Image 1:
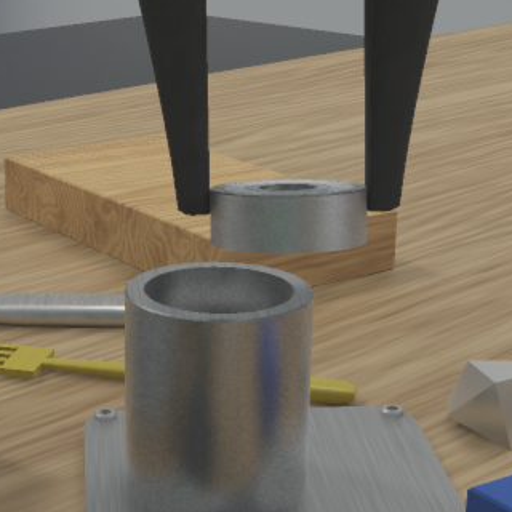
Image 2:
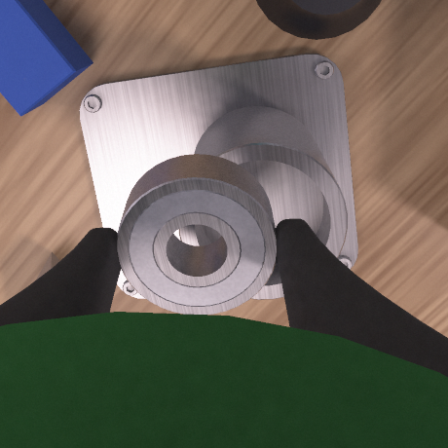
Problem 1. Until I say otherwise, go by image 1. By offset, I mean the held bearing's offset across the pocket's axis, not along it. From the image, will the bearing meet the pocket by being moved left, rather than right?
Yes
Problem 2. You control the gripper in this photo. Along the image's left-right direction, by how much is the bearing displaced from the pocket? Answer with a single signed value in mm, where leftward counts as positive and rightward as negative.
-14.6 mm
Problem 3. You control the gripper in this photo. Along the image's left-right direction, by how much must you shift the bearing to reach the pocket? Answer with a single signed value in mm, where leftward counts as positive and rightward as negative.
+14.6 mm
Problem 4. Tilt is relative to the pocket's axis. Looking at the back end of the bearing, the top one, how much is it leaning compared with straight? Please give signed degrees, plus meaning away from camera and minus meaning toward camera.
+8°
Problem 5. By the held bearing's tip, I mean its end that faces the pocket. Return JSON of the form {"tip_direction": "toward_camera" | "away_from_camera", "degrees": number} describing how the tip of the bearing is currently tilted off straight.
{"tip_direction": "toward_camera", "degrees": 8}
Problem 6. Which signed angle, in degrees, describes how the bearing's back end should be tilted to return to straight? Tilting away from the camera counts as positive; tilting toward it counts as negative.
-8°
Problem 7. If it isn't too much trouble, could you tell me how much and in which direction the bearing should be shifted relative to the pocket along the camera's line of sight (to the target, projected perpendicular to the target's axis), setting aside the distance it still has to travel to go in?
6.2 mm away from the camera
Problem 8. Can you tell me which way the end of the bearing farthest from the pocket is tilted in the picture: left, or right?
Left
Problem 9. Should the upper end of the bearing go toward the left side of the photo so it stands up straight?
No
